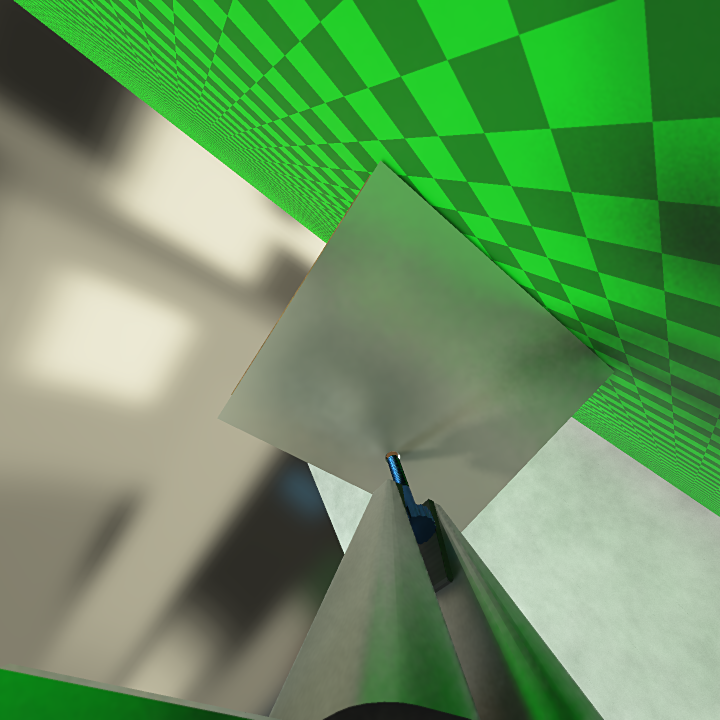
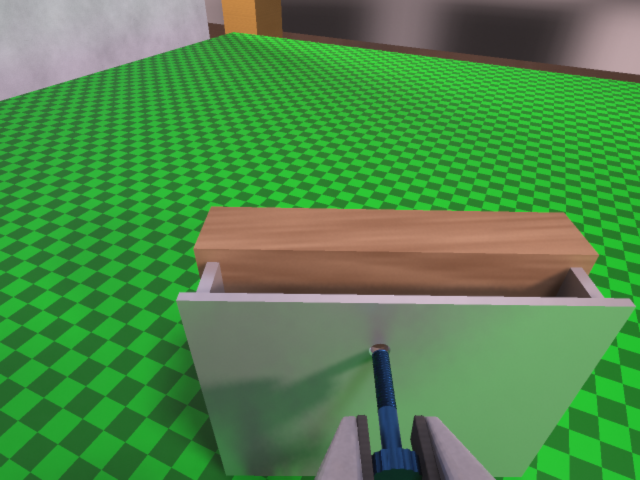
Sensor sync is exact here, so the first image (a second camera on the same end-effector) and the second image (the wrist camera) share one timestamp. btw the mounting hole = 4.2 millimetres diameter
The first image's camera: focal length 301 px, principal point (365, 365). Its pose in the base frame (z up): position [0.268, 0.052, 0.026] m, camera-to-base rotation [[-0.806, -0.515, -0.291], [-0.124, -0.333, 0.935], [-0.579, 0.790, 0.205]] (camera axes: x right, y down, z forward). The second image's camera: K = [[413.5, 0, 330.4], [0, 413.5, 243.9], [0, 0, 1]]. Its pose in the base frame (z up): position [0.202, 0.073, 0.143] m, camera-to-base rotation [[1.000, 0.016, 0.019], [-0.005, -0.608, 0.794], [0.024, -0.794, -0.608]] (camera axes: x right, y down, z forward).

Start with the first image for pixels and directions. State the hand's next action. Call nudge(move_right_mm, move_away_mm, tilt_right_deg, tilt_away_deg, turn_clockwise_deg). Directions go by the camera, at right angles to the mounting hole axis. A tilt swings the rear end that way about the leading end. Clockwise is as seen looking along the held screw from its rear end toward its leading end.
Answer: nudge(0.0, 0.0, 0, 0, 0)
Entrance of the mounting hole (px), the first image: (392, 457)
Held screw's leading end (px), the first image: (393, 459)
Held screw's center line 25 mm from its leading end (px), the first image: (414, 522)
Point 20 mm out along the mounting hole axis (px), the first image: (408, 503)
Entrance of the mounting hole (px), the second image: (379, 350)
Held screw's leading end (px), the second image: (380, 354)
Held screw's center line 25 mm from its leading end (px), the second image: (394, 466)
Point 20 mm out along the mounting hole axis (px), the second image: (389, 434)
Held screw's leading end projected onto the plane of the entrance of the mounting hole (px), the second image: (379, 350)
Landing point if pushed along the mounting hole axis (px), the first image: (392, 457)
